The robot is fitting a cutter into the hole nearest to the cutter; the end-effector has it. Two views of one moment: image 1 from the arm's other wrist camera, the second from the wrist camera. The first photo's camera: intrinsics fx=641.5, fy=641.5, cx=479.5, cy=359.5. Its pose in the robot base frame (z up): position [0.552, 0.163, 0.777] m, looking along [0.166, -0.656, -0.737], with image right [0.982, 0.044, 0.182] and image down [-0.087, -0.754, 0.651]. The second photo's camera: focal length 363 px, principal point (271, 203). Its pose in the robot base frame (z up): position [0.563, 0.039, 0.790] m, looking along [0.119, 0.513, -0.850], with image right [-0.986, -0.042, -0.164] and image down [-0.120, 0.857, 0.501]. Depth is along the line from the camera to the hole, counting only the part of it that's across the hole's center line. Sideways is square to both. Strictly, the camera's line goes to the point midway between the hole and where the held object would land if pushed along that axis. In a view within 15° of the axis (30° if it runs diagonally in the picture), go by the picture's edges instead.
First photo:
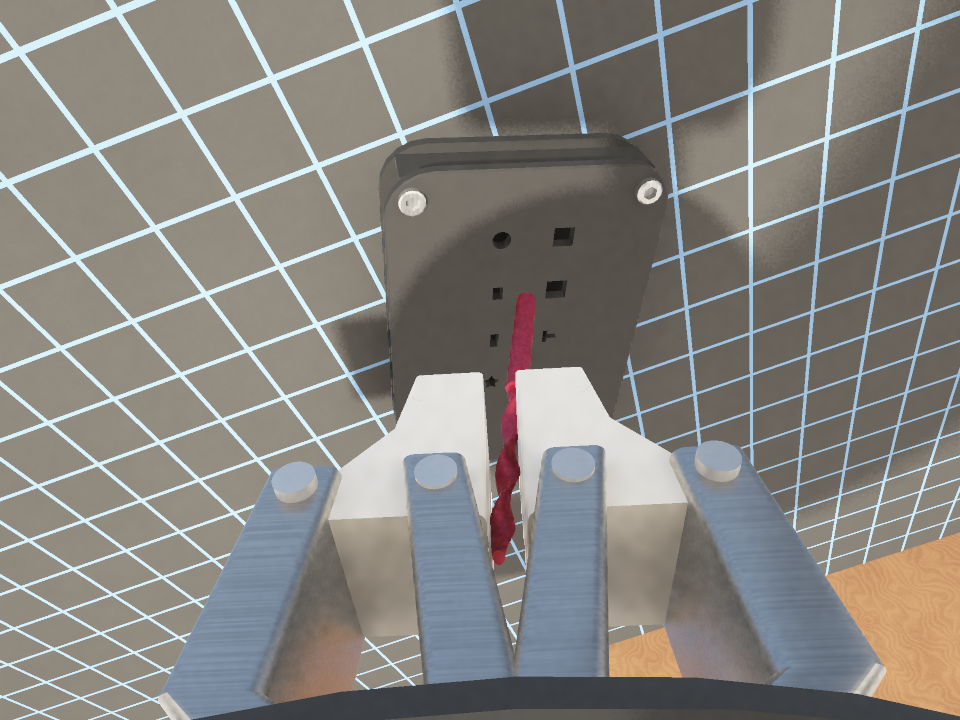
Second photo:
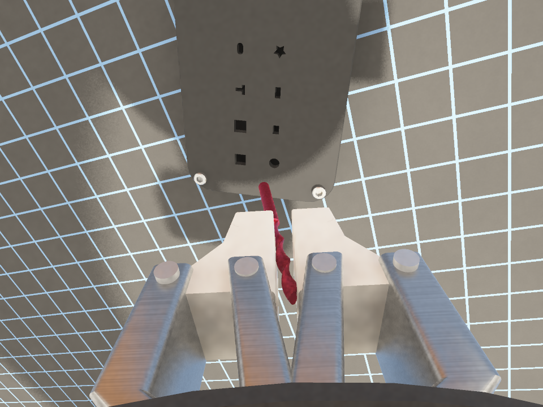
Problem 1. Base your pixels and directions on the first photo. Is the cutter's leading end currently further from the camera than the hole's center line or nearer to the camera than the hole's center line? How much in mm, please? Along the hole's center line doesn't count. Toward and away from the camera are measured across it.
further, 1 mm
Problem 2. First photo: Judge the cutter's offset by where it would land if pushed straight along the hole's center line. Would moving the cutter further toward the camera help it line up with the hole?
Yes
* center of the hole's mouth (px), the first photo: (501, 240)
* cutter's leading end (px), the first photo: (526, 298)
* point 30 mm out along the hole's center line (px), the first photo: (538, 331)
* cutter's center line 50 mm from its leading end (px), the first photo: (500, 540)
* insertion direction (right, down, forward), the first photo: [-0.18, -0.65, 0.74]
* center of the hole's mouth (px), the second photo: (274, 163)
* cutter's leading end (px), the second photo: (263, 186)
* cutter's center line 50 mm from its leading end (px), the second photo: (291, 290)
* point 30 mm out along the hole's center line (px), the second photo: (258, 202)
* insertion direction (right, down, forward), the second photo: [0.16, -0.50, 0.85]
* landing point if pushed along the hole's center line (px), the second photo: (273, 162)
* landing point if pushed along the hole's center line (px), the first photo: (503, 242)
